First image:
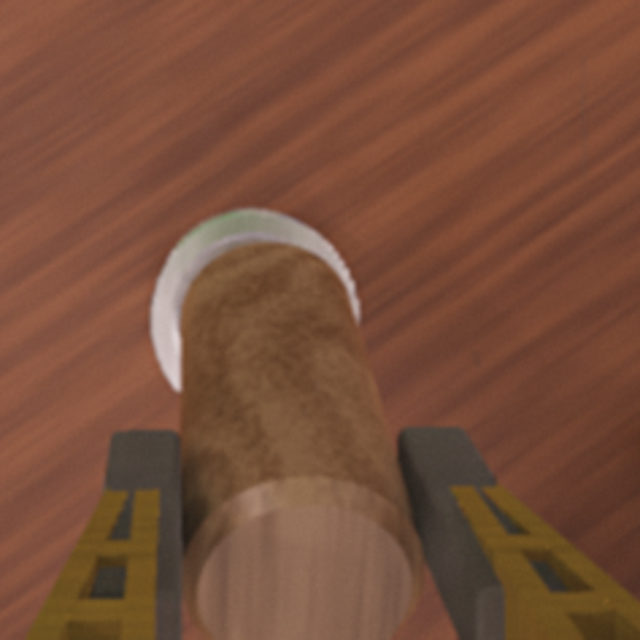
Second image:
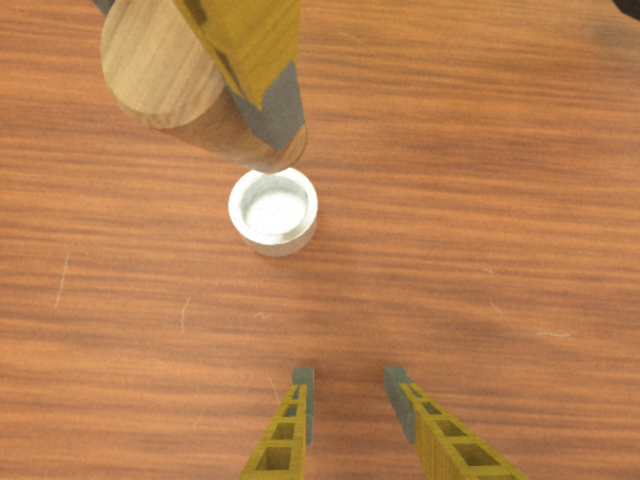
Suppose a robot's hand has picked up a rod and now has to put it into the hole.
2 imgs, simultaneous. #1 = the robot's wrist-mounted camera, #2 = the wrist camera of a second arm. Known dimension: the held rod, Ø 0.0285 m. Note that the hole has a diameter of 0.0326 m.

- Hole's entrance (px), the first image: [254, 318]
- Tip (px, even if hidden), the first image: [265, 311]
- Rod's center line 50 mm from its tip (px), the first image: [300, 558]
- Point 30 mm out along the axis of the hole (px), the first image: [261, 343]
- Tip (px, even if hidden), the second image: [272, 135]
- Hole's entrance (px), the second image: [273, 202]
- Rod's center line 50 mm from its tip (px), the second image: [174, 58]
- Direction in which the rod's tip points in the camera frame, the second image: [0.20, -0.05, 0.98]
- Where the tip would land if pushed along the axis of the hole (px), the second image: [282, 192]
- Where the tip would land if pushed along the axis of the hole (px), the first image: [255, 283]

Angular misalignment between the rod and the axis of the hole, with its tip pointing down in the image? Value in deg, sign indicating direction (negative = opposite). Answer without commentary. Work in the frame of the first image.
-26.5

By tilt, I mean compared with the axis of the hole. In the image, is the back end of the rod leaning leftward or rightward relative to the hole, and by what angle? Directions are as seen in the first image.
Rightward, 2.0°

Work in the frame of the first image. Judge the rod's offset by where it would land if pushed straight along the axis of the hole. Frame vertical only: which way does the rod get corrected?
Toward the bottom
